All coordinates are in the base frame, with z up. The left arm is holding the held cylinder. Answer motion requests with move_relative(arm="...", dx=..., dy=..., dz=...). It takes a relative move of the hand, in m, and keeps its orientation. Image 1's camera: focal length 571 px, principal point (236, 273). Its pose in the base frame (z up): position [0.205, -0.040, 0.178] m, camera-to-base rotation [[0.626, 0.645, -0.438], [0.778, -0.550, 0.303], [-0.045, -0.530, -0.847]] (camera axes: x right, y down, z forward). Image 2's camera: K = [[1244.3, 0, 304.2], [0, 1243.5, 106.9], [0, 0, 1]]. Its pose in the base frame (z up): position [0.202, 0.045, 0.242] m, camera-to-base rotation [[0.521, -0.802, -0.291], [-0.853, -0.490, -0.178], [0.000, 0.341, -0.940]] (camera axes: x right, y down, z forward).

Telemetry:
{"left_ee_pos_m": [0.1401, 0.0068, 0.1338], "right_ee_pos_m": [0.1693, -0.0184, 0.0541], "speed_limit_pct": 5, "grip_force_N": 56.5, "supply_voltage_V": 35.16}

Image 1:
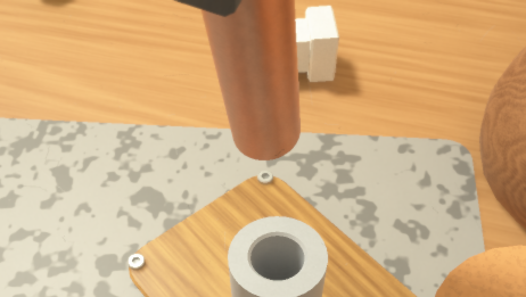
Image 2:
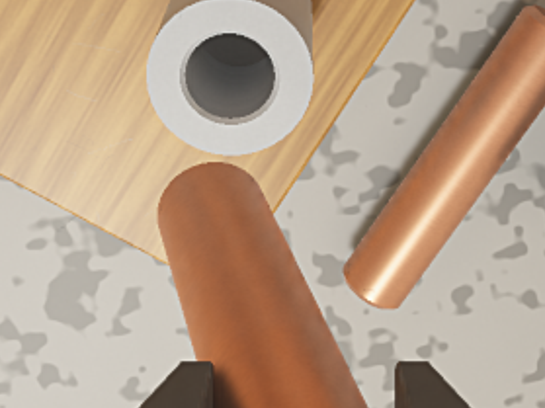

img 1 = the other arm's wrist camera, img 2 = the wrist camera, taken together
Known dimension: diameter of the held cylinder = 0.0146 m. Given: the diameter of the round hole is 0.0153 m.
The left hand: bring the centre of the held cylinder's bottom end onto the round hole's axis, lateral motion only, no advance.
move_relative(arm="left", dx=0.0028, dy=0.0015, dz=0.0000)
